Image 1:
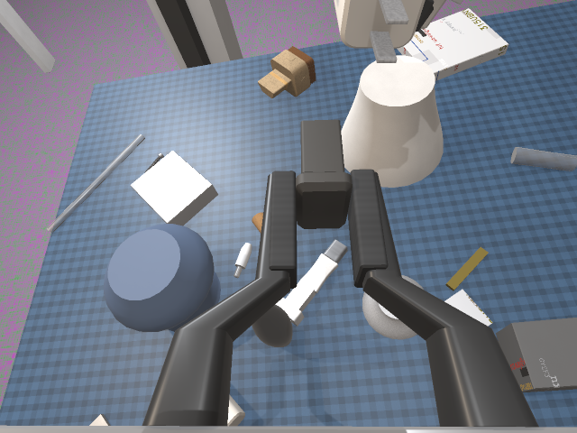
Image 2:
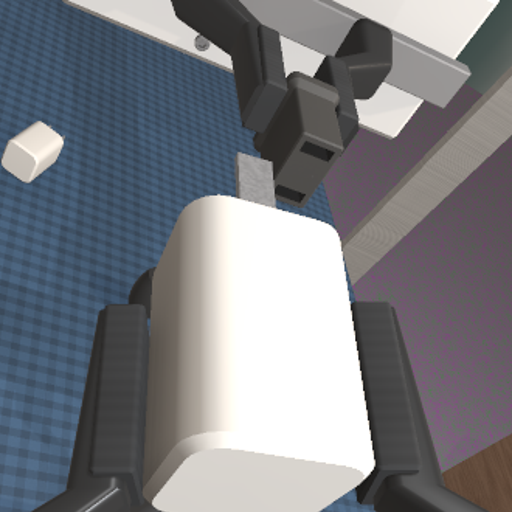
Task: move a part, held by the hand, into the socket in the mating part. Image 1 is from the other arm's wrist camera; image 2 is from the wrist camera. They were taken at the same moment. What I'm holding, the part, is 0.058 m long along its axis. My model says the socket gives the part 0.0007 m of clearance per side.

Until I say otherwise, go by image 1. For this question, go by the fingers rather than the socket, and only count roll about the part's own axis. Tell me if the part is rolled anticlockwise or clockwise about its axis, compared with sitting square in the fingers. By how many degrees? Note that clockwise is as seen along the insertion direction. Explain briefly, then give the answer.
Across its tip, its midline runs from (382, 42) to (402, 43)
Square in the fingers, that would run from (383, 39) to (400, 46)
So it's rolled about 20° clockwise
So: 20 degrees clockwise

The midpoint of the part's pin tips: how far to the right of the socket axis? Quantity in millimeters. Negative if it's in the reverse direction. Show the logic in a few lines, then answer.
Tip at (392, 43), socket at (319, 142)
Gap along the axis ≈ 29.5 mm
Pushed straight in, it lands at (407, 111)
Its miss has a component of 91.5 px to the right
Scale that way ≈ 3.64 px/mm
Offset = 91.5 / 3.64 = 25.1 mm
So: 25.1

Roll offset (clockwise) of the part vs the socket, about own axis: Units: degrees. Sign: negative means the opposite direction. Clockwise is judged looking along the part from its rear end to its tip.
-4

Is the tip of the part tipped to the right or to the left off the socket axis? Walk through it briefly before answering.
Tip at (392, 43)
20 mm back along its center line: (381, 10)
If it were straight, that would be at (383, 6)
The difference has a component of 2.4 px to the left
At about 3.12 px/mm, that's 2.4 / 3.12 = 0.8 mm
Its rear end leans asin(0.8 / 20) = 2° that way, so its tip points to the right
So: right

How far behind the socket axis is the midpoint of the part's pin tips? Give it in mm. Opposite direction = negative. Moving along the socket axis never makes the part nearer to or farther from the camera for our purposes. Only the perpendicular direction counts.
-6.1

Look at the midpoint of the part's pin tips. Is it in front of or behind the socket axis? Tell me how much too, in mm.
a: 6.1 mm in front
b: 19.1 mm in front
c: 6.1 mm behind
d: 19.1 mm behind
a

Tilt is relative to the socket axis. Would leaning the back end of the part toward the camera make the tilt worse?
No

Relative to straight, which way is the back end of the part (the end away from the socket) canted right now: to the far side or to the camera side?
Far side
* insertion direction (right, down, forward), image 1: [0.00, 0.86, -0.52]
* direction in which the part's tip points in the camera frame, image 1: [0.02, 0.82, -0.57]
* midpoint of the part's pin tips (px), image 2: (239, 185)
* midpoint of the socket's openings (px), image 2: (302, 173)
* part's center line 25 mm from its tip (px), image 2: (244, 295)
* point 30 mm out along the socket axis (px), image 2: (316, 266)
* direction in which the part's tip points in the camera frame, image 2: [0.00, -0.85, 0.53]
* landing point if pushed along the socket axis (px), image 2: (233, 94)
